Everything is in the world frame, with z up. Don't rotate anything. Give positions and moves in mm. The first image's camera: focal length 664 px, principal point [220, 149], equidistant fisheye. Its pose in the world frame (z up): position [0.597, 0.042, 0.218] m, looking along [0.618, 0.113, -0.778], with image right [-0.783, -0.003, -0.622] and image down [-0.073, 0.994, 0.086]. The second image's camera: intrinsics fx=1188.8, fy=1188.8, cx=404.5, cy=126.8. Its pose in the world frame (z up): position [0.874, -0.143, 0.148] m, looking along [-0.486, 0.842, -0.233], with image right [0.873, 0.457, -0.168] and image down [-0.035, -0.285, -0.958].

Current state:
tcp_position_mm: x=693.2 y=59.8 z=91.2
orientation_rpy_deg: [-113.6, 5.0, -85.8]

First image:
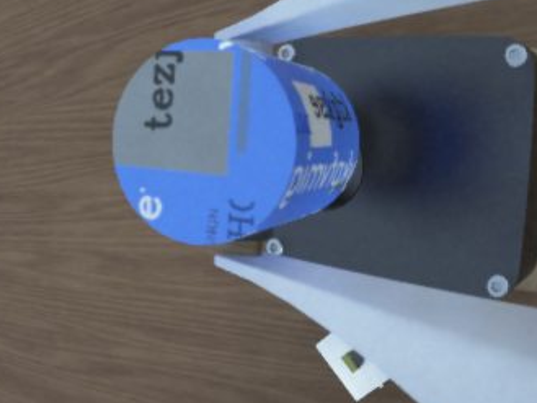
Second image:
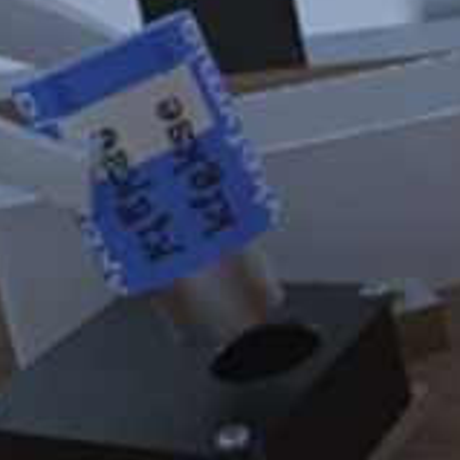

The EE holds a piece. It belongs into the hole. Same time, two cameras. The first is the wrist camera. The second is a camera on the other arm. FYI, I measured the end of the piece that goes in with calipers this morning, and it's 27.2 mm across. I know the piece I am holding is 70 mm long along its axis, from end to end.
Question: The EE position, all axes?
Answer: x=693.2 y=59.8 z=91.2
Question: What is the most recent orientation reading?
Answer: [-113.6, 5.0, -85.8]
